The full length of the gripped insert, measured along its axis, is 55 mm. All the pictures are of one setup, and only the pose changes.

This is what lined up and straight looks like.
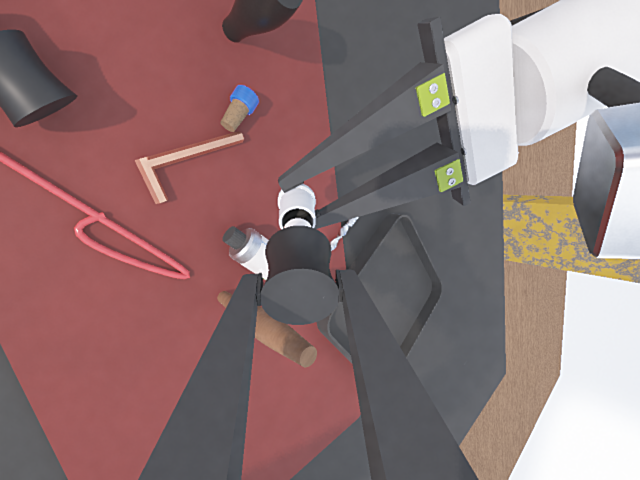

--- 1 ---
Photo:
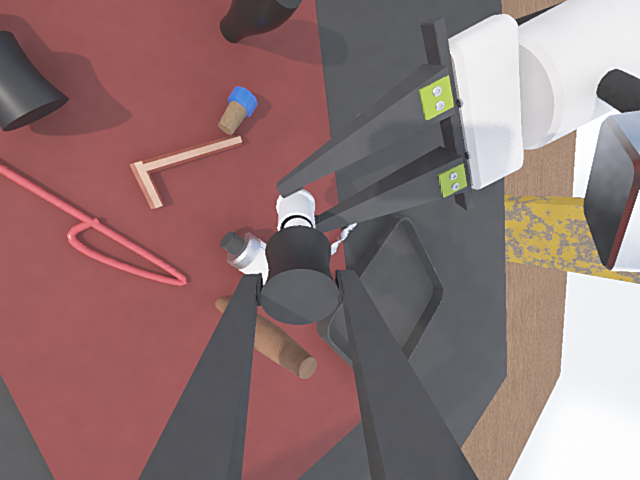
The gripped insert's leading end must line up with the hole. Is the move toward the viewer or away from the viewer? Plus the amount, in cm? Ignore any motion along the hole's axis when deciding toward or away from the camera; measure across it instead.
0.04 cm away
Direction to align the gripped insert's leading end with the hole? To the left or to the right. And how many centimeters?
0.06 cm left
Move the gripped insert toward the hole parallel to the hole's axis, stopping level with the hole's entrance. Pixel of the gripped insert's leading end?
(297, 228)
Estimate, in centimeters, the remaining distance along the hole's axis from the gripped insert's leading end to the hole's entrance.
0.10 cm

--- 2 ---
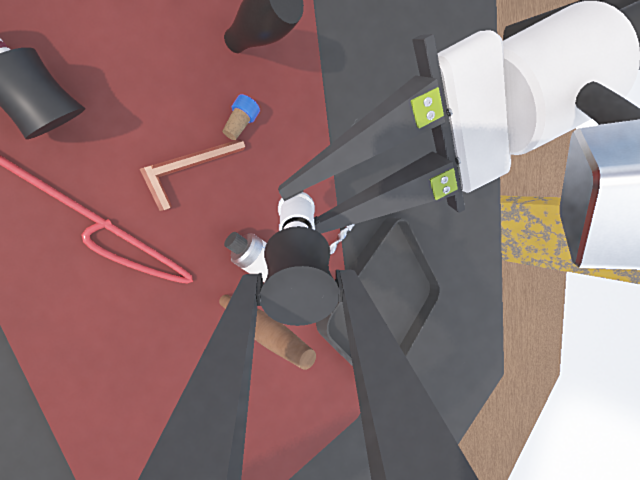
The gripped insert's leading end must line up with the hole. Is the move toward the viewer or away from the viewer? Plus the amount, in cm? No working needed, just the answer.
0.54 cm away
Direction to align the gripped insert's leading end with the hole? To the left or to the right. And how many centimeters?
0.07 cm right
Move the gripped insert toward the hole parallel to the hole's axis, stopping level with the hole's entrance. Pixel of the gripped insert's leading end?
(295, 222)
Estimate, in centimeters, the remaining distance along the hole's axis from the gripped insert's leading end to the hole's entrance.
1.13 cm

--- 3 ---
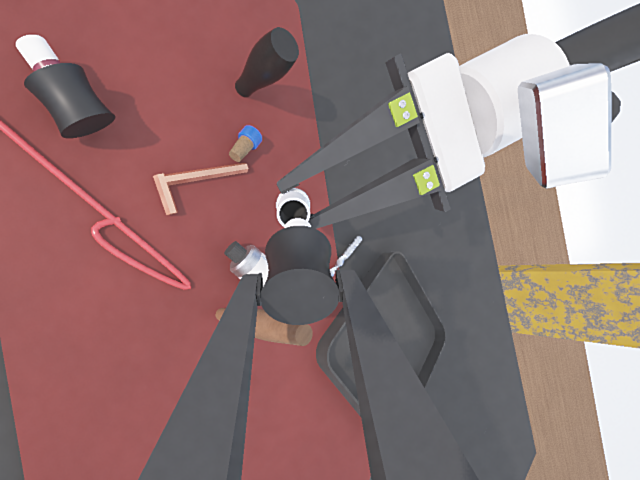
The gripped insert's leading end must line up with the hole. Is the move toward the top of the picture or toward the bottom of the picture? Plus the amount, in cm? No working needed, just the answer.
0.14 cm up
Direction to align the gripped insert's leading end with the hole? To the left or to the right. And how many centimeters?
0.23 cm left
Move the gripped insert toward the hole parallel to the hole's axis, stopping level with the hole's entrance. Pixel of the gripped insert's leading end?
(297, 215)
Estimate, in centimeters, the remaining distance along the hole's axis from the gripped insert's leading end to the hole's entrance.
Unclear from nearly end-on: probably 1.30 to 3.50 cm. A side view would help.

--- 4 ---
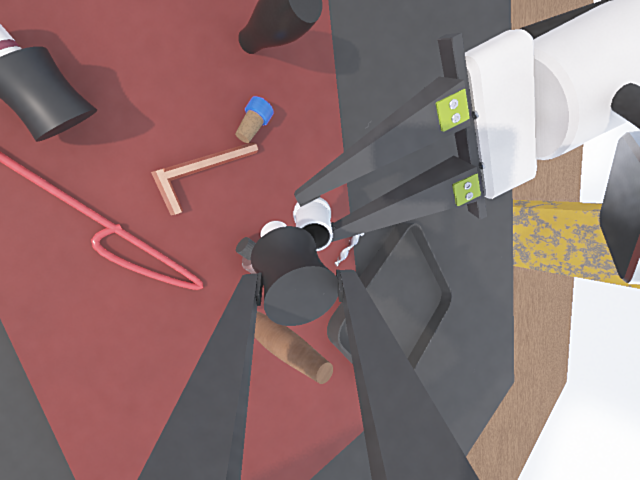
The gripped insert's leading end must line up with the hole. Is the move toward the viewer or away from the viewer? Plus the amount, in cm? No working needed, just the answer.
0.49 cm away
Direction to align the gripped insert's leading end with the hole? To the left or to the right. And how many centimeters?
2.32 cm right
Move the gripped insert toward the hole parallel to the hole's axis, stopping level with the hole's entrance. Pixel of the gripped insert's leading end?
(274, 229)
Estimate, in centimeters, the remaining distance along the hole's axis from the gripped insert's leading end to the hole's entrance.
0.32 cm

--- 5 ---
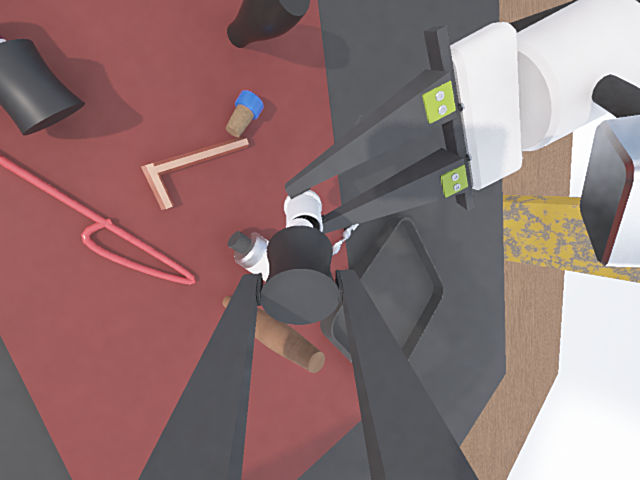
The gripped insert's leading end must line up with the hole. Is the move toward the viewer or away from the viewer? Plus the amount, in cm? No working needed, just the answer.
0.37 cm away
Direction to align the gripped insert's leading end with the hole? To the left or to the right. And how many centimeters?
0.31 cm right
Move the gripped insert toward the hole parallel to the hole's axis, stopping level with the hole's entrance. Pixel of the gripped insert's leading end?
(299, 223)
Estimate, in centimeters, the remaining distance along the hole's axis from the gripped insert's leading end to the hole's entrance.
0.63 cm

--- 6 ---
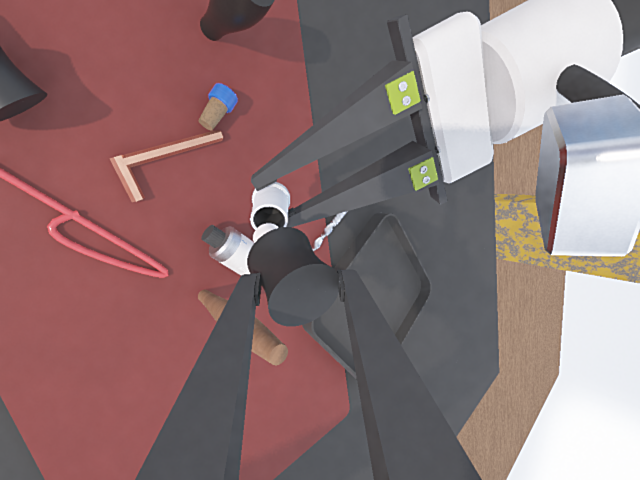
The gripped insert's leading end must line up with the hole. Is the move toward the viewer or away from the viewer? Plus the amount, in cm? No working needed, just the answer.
0.20 cm toward
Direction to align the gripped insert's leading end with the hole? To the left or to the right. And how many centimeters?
0.07 cm right
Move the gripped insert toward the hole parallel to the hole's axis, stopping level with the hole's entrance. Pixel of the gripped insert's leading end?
(267, 222)
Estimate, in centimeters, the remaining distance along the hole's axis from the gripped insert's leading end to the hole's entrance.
1.30 cm

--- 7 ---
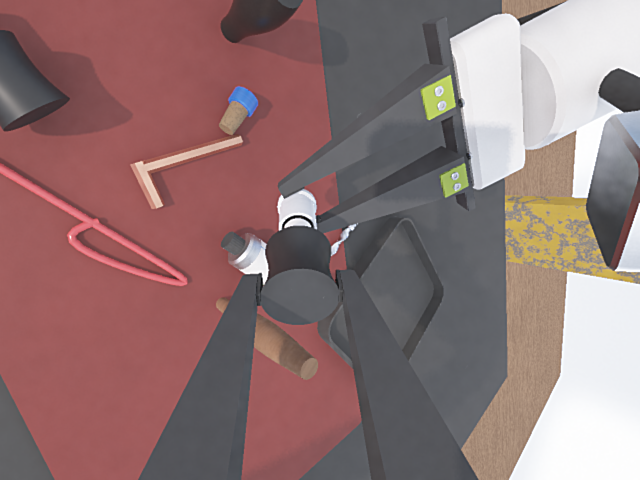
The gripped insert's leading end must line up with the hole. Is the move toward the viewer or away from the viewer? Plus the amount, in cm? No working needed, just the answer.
0.00 cm
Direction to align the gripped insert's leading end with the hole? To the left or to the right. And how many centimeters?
0.01 cm right
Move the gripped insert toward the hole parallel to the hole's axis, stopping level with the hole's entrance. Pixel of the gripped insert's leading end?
(297, 229)
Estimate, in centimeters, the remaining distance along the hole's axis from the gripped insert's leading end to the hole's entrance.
0.04 cm
